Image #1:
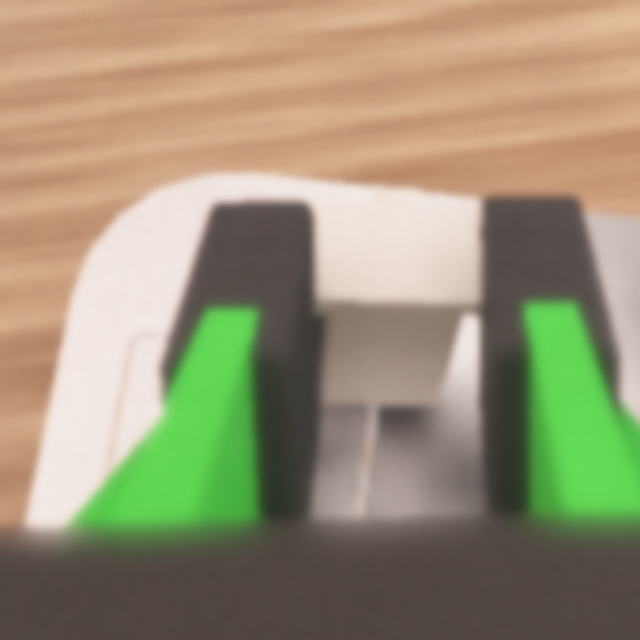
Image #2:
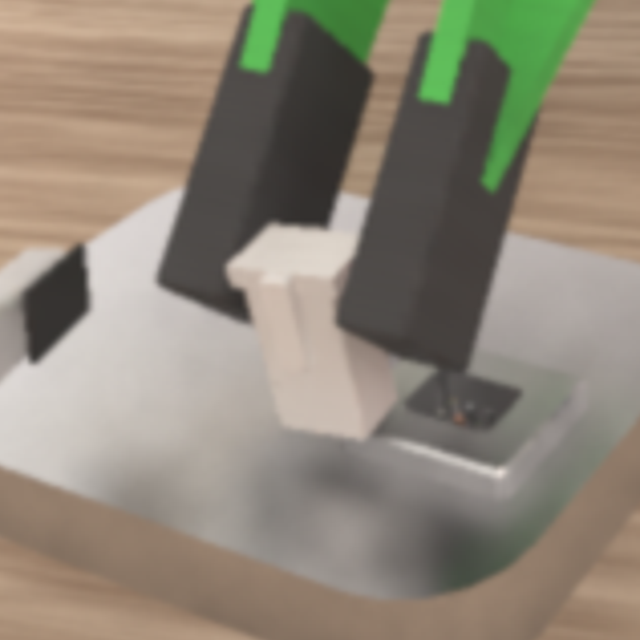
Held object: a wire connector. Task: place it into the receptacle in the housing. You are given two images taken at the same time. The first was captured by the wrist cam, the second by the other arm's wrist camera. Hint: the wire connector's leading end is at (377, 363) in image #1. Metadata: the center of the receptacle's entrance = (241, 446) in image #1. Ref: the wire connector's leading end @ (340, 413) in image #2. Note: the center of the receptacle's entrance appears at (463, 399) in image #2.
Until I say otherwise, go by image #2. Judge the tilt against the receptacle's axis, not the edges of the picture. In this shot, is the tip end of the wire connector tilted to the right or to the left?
It's tilted to the right.
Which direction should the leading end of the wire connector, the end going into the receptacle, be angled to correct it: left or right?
left
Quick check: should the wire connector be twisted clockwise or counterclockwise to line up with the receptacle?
clockwise
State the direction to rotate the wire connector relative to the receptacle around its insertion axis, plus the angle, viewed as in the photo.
clockwise, 7°
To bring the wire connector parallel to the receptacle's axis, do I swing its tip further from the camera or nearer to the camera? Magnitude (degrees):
further, 1°
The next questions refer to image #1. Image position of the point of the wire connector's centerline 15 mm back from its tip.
(396, 269)
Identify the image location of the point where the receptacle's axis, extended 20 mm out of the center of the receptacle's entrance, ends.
(224, 330)
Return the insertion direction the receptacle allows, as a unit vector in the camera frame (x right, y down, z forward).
[-0.08, 0.43, 0.90]
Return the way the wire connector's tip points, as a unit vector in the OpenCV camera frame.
[-0.14, 0.45, 0.88]
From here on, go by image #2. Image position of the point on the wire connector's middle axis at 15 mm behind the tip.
(305, 275)
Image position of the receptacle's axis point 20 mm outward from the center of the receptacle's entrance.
(441, 211)
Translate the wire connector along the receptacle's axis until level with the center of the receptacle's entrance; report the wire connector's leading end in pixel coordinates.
(341, 418)
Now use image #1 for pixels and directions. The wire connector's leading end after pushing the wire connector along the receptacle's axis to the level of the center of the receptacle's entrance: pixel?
(377, 366)
